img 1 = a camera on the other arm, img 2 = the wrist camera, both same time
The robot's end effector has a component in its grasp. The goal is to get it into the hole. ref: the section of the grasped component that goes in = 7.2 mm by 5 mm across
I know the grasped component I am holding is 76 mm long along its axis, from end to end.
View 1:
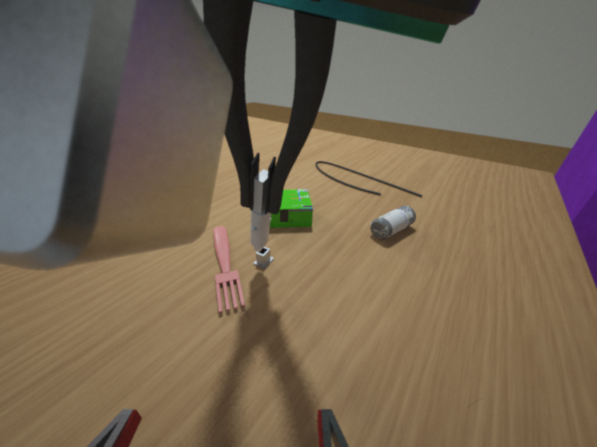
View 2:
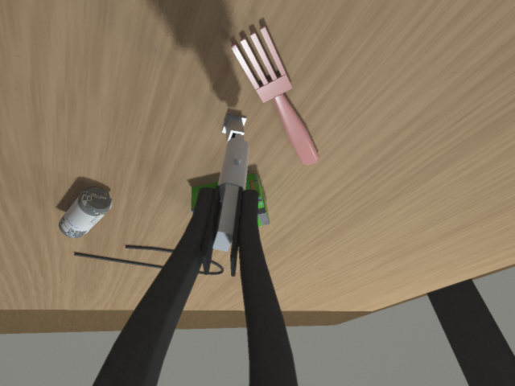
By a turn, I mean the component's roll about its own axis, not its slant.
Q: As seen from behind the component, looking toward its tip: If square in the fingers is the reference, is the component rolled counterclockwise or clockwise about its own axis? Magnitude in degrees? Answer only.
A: Clockwise, 15°
